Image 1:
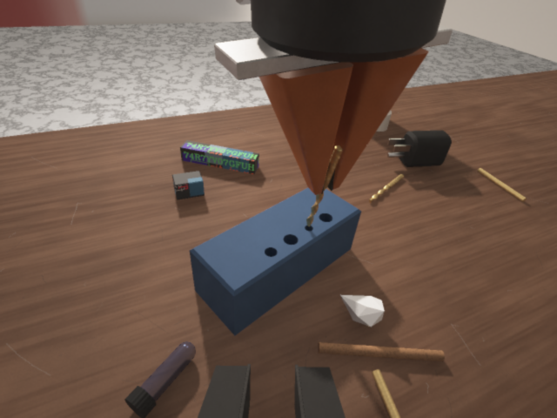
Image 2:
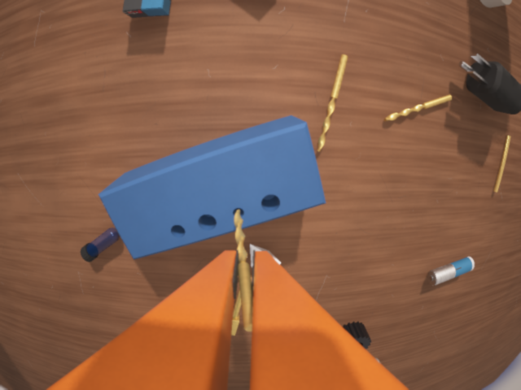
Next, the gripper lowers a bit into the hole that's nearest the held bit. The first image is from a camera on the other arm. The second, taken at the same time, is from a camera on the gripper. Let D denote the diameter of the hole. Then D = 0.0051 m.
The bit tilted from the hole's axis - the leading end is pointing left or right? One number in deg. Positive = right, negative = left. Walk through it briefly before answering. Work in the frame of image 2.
Leading end at (237, 213)
50 mm back along its center line: (248, 306)
If it were straight, that would be at (237, 287)
The difference has a component of 10.6 px right
At about 3.34 px/mm, that's 10.6 / 3.34 = 3.2 mm
Its back end leans asin(3.2 / 50) = 4° that way, so its leading end points left
Final answer: -4
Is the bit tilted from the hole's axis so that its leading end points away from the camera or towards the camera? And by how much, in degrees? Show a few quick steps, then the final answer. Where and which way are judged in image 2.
If it were straight, the bit would be seen about 26° from end-on
It's seen about 36° from end-on
Its back end leans 36 - 26 = 10° away from the camera, so its leading end points towards the camera
Final answer: towards, 10°
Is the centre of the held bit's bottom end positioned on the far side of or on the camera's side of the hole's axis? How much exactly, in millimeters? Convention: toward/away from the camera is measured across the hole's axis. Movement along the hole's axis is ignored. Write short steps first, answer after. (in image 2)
Image 2: leading end at (237, 213), hole at (238, 213)
Image 1: leading end at (308, 224), hole at (309, 228)
Let g be the gap along the axis, d the offset away from image 2's camera, and s the offset to the right in image 2
s ≈ -0.3 mm
In image 2 it looks -0.1 mm out along the axis: 0.43 g + 0.9 d = -0.1
In image 1 it looks 2.3 mm out along the axis: 0.75 g - 0.55 d + 0.37 s = 2.3
Solving: g = 2.3 mm, d = -1.2 mm
Final answer: camera's side, 1.2 mm
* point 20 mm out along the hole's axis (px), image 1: (313, 202)
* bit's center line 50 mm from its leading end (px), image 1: (334, 160)
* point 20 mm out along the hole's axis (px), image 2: (238, 235)
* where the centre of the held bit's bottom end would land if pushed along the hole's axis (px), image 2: (237, 210)
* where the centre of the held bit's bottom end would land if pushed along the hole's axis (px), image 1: (307, 226)
